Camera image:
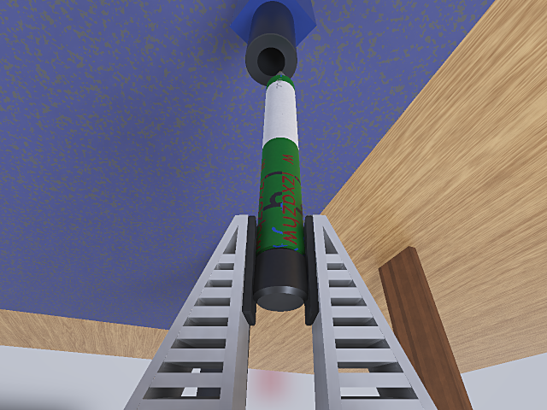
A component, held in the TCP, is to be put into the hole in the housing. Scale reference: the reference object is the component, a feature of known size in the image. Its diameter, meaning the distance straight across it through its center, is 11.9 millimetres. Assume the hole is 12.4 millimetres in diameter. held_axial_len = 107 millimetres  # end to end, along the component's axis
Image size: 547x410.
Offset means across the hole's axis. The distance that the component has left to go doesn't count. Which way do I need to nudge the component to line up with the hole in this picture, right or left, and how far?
Left, 4 mm

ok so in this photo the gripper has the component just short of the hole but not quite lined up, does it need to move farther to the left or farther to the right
farther to the left

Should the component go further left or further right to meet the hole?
left

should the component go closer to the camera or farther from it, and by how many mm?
closer to the camera, 4 mm

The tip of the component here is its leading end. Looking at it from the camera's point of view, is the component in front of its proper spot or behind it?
behind
